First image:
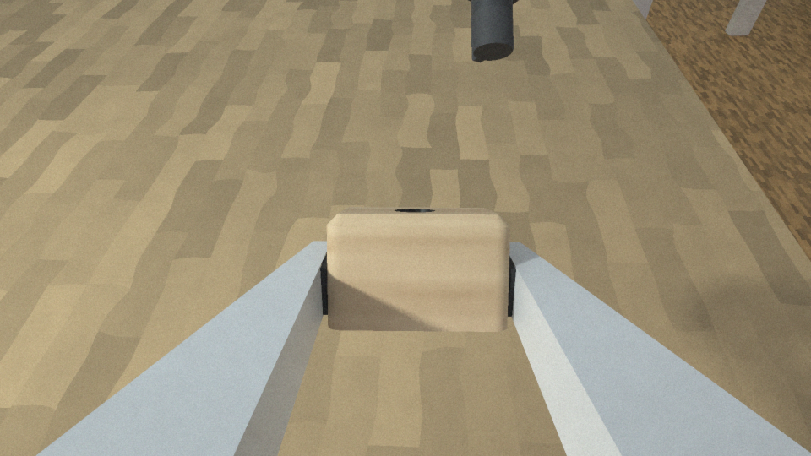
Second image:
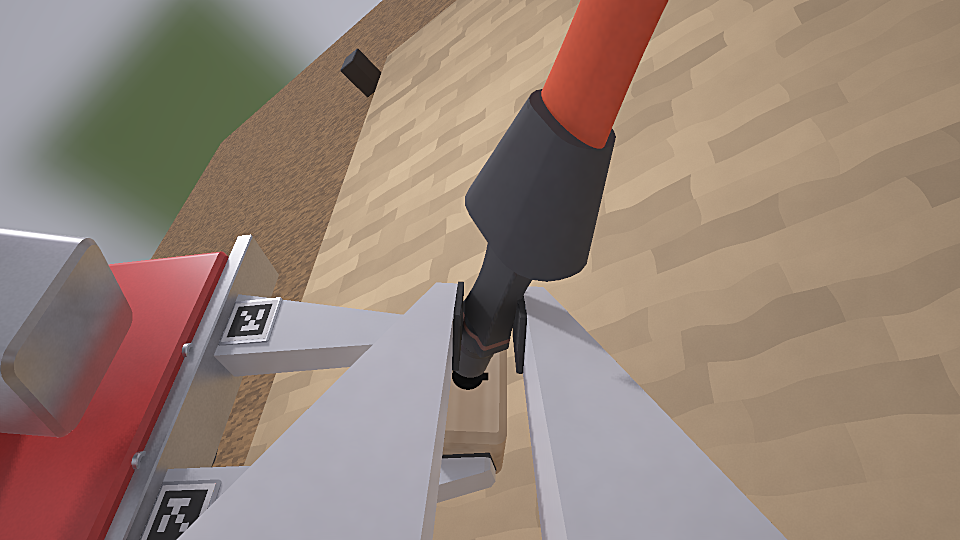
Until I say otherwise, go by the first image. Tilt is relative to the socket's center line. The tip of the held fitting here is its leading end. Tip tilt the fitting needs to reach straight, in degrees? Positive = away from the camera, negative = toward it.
+12°
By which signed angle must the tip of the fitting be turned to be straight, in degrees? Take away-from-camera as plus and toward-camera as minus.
+12°
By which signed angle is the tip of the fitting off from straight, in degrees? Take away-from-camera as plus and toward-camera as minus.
-12°
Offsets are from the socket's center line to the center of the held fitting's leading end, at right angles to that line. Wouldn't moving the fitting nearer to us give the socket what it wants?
Yes
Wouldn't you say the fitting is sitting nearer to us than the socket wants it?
No
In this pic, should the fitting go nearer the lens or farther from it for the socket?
Nearer
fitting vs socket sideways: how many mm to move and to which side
14.3 mm, left
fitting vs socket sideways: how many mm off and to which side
14.3 mm, right
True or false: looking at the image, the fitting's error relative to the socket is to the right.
True
